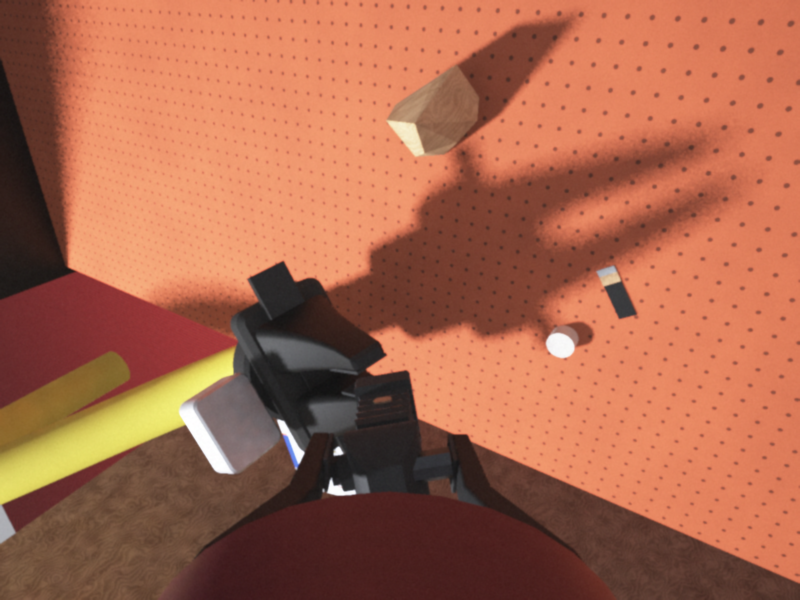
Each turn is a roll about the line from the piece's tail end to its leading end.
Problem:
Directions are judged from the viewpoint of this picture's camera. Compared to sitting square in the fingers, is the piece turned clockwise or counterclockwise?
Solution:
counterclockwise

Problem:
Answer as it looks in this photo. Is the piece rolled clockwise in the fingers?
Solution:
no
